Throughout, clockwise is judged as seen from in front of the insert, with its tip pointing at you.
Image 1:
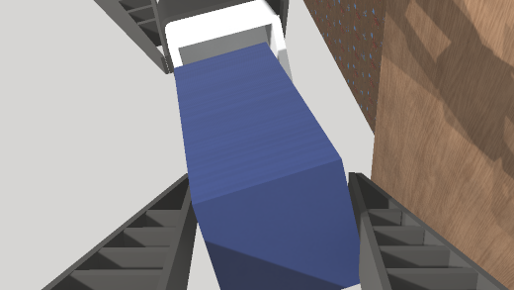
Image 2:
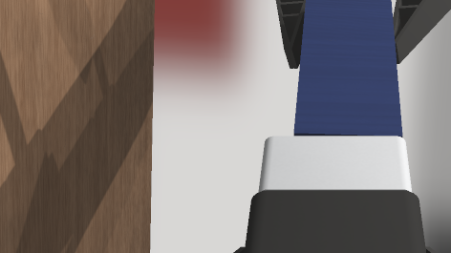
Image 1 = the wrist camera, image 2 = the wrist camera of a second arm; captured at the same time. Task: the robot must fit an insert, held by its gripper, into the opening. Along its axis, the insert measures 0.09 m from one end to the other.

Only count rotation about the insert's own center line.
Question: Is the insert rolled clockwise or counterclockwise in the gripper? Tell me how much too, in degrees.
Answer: clockwise, 13 deg

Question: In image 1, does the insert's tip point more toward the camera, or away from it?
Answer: away

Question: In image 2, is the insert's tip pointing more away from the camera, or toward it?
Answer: toward

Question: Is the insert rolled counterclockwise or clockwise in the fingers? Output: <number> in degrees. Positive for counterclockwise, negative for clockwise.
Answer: -13
